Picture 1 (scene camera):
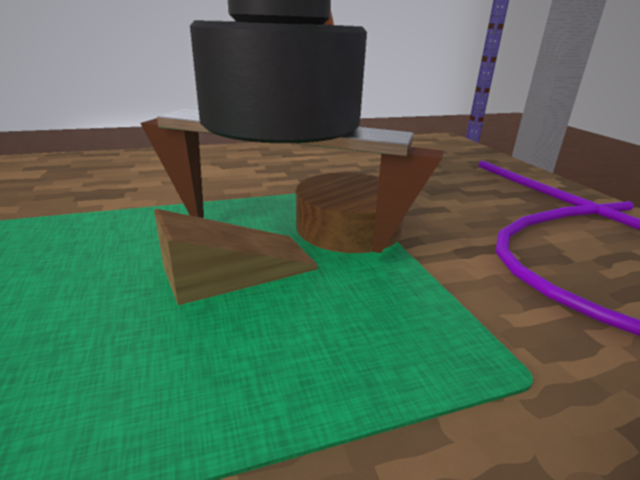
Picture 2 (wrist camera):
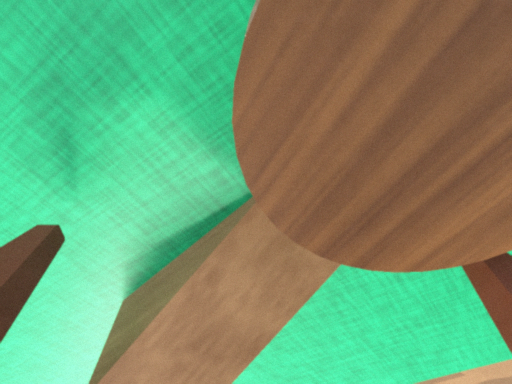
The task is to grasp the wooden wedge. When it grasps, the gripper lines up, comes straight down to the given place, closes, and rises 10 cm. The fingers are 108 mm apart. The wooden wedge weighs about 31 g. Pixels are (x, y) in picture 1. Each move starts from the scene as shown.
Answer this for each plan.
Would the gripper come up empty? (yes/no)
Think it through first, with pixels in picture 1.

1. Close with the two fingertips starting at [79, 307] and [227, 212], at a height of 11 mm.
Way in: clear.
The fingers overlap it by 23 mm from their tips.
They meet a corner or a slope.
That's too steep for friction to hold.
Answer: yes

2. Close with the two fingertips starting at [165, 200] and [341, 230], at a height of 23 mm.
Way in: clear.
Between the pads: nothing. They close 7 mm short of it.
Answer: yes
